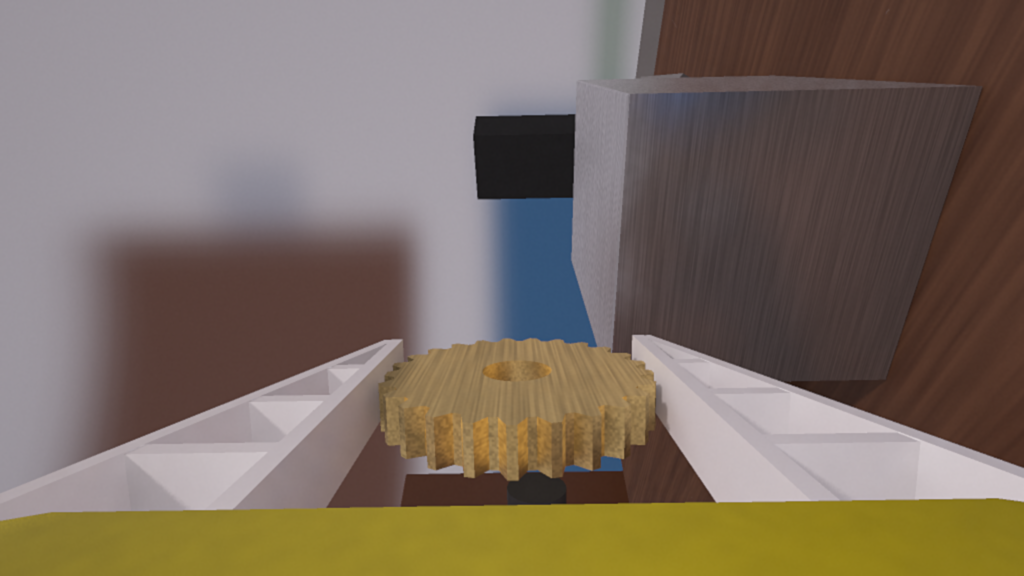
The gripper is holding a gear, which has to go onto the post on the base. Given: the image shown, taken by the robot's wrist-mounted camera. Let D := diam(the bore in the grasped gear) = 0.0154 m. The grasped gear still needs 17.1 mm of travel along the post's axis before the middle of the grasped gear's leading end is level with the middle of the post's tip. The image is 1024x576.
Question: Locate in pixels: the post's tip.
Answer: (536, 487)
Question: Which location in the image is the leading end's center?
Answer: (517, 412)
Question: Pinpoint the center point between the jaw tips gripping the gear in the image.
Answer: (517, 358)
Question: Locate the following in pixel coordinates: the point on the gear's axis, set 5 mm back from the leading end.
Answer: (517, 390)
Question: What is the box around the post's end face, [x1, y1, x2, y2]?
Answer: [507, 472, 566, 503]
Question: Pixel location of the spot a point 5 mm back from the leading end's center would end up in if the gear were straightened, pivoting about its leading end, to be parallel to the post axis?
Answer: (517, 390)
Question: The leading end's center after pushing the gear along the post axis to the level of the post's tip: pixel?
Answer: (519, 483)
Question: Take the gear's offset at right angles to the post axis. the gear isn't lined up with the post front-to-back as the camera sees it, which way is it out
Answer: back, away from the camera
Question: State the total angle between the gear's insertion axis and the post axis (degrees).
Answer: 0 degrees
